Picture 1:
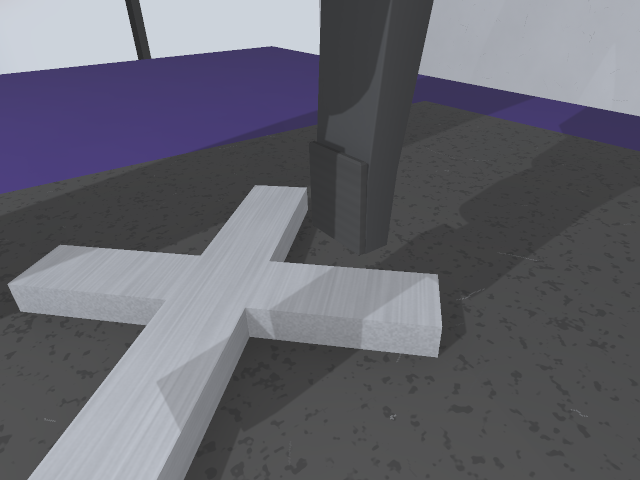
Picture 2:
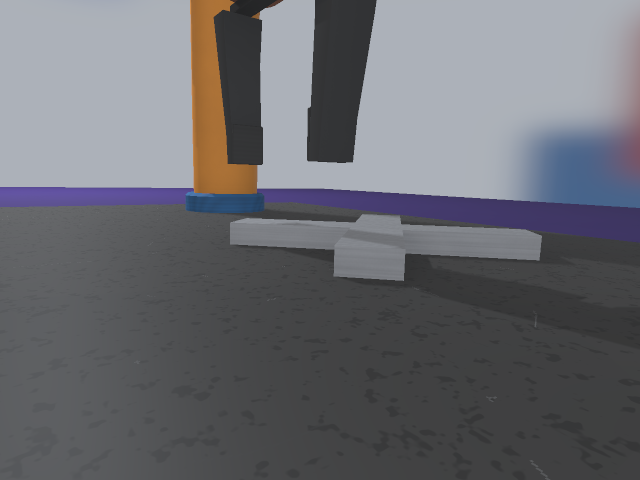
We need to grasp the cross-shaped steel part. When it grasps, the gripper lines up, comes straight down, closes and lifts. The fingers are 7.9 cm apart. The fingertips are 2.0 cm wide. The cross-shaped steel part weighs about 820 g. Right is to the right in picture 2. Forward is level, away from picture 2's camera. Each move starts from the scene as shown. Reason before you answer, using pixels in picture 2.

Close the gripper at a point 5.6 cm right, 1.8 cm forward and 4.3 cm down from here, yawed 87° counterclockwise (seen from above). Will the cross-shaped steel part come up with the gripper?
Open fingertips: [320, 243] and [421, 235]
Their height above the table: 0.4 cm
Way in: a finger hits the cross-shaped steel part at [316, 227].
Answer: No

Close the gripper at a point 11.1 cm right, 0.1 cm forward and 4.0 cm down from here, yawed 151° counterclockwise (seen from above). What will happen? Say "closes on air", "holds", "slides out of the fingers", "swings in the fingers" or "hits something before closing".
Open fingertips: [448, 231] and [519, 252]
Their height above the table: 0.7 cm
Way in: clear.
The fingers overlap it by 0.6 cm from their tips.
Width at the pads: 3.4 cm
Once gripped, the pads press on it about 15° from head-on.
Weight: about 820 g
Center of mass: [376, 236], 5.7 cm horizontally from the middle of where it's gripped
That's more twist than the pads can resist.
Answer: swings in the fingers
